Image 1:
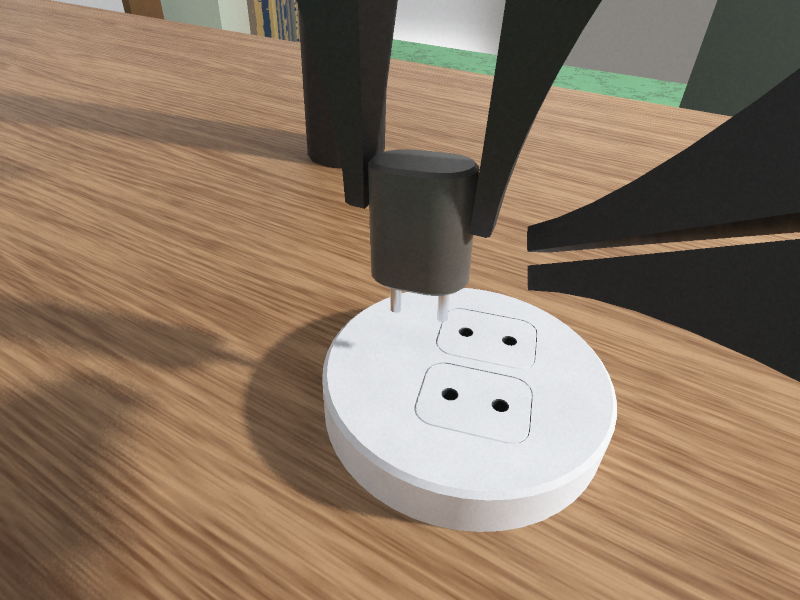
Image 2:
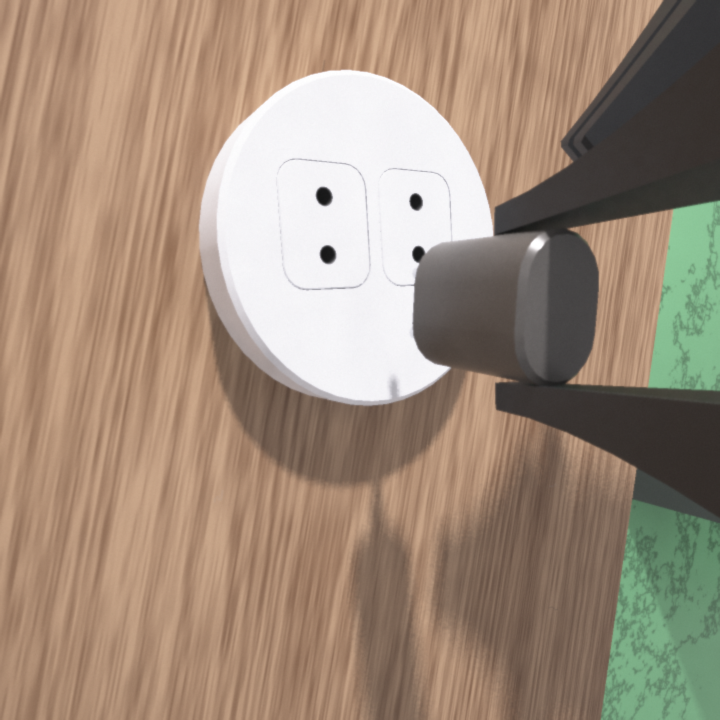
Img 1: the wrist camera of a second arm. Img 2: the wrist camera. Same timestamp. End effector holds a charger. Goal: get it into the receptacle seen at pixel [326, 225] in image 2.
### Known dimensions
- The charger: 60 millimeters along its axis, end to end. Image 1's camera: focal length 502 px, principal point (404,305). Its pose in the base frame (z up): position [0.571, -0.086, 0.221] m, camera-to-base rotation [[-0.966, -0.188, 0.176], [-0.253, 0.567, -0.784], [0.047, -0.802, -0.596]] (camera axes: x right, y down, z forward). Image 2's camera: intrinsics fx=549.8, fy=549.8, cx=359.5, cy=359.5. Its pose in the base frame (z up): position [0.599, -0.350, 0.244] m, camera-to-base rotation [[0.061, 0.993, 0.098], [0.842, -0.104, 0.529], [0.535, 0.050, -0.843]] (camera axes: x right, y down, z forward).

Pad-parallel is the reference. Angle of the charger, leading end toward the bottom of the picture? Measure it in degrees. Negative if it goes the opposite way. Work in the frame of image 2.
-6
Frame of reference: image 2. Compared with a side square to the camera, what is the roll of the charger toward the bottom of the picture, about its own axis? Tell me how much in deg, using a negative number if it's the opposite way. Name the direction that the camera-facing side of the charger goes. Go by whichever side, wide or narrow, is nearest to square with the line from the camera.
0
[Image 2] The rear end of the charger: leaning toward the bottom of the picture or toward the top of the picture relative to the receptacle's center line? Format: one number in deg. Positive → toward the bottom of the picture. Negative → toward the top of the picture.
3
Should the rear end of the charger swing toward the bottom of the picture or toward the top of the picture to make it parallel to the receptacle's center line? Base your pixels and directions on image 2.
up
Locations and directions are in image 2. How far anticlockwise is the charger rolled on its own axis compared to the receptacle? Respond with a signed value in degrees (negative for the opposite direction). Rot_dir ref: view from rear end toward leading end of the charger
-5
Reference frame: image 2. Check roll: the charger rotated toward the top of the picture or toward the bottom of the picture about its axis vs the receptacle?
up
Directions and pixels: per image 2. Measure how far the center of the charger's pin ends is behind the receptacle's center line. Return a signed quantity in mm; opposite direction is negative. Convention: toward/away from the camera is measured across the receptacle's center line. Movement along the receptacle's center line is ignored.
16.3
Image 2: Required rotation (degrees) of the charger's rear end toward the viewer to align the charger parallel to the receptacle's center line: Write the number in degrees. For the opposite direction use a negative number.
-4
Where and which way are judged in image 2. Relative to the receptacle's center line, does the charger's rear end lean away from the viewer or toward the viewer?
toward
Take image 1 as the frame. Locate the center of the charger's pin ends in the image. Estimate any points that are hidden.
(418,315)
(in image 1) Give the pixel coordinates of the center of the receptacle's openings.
(487,336)
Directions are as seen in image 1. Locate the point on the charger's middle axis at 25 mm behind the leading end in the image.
(420,257)
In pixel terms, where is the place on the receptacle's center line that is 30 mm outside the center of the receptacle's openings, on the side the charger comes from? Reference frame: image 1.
(498,278)
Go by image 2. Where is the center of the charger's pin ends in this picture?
(415,303)
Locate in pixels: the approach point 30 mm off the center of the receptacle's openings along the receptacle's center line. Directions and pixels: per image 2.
(377,209)
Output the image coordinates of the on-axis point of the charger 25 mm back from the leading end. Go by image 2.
(464,305)
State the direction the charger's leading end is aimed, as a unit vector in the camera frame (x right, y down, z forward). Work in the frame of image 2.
[-0.48, -0.11, 0.87]
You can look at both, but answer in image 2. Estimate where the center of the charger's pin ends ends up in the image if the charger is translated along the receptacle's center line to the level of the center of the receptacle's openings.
(380,305)
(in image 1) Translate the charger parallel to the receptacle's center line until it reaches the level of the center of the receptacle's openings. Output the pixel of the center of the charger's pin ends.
(415,353)
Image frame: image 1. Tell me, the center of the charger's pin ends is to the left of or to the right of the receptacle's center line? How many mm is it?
left, 28.9 mm
